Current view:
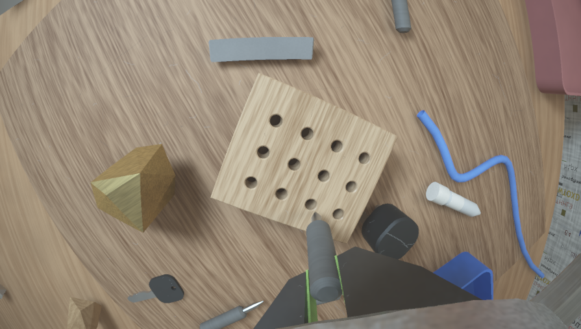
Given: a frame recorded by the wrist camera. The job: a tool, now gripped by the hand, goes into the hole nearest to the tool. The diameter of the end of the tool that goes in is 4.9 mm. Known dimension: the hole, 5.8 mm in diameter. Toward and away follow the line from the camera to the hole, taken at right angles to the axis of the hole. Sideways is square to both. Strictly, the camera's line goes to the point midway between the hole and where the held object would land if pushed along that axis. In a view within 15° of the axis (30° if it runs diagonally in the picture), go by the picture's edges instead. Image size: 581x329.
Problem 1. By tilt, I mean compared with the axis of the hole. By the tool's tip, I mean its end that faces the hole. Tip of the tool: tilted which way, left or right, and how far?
8° to the right
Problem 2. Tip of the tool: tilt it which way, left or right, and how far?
8° to the left
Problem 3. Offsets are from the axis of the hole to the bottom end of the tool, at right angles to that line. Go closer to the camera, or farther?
Closer.
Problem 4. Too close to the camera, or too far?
Too far.
